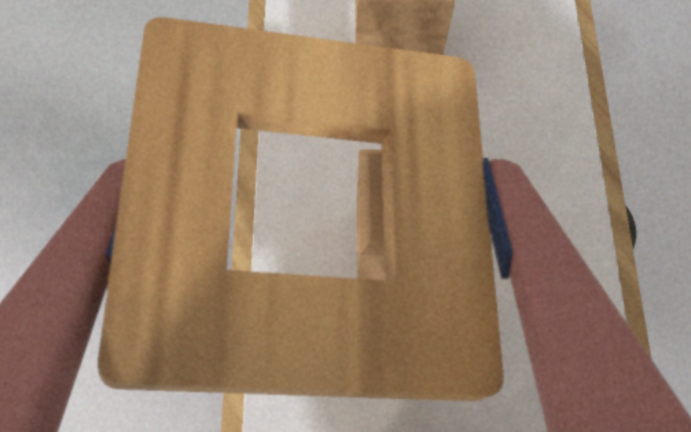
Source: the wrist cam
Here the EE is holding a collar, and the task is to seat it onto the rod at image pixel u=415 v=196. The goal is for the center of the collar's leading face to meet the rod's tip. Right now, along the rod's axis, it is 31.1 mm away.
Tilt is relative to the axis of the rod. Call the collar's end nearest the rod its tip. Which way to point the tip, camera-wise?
Away from the camera.
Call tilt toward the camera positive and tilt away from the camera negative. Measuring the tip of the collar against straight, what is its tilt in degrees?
+3°
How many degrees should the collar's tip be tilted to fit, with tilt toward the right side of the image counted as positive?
14°
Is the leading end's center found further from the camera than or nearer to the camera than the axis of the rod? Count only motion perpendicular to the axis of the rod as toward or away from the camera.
Nearer
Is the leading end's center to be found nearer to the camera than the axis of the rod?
Yes
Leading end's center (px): (307, 207)
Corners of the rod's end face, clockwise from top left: (368, 154), (458, 154), (465, 241), (370, 241)
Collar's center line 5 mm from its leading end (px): (314, 196)
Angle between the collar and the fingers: 62°
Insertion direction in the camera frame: [0.00, 0.45, 0.89]
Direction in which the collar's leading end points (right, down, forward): [-0.25, 0.46, 0.85]
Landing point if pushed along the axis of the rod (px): (313, 261)
